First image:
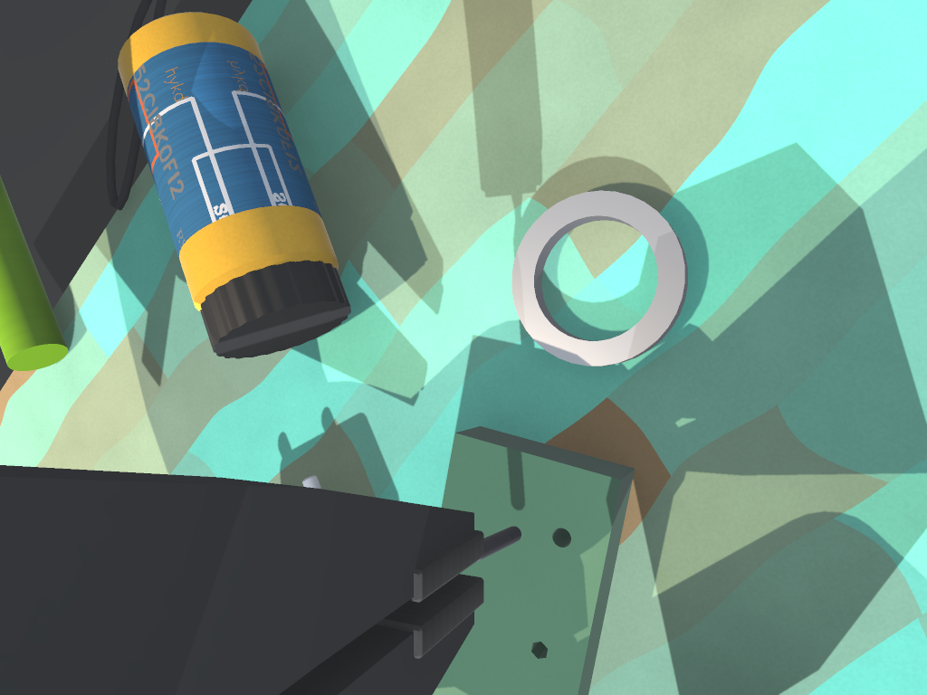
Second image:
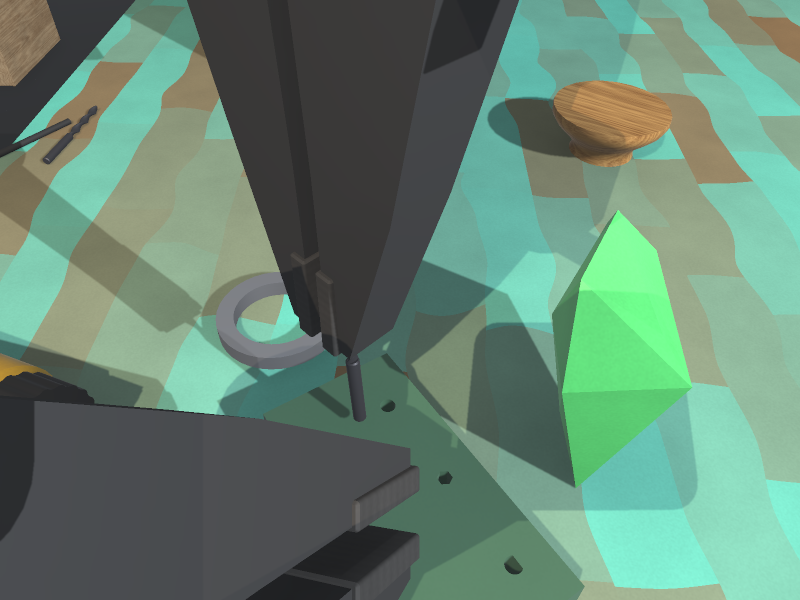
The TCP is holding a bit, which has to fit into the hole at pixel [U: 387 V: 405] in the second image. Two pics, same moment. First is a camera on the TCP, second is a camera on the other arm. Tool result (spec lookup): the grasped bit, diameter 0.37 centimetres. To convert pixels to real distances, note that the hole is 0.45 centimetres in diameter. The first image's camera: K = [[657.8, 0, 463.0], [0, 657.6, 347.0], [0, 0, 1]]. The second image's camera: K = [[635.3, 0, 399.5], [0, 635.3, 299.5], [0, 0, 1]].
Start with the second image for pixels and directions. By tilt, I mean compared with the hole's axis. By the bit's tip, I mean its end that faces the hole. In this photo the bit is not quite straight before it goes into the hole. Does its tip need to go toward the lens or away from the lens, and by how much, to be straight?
Away from the lens, 4°
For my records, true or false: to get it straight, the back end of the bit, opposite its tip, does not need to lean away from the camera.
True
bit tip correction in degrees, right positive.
-3
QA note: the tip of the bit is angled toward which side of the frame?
Right
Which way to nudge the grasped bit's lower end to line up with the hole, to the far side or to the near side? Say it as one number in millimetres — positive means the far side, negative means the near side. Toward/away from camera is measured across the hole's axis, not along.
6.5
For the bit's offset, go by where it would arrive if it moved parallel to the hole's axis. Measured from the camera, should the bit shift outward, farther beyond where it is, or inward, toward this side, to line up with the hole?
Outward
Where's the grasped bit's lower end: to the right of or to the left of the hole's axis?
left
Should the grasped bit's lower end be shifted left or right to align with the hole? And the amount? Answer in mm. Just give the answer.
right, 8.0 mm
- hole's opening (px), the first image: (561, 537)
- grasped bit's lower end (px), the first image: (514, 533)
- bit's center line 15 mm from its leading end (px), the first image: (490, 545)
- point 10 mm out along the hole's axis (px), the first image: (548, 549)
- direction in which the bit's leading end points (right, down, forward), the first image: [0.42, 0.09, 0.90]
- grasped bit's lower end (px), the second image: (359, 417)
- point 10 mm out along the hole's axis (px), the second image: (388, 384)
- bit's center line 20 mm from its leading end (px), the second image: (353, 368)
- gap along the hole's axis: 3.7 mm
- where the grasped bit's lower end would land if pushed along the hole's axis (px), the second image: (360, 425)
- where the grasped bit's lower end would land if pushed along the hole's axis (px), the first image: (520, 529)
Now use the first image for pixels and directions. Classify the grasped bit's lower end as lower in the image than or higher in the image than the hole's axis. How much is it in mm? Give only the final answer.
higher, 0.6 mm
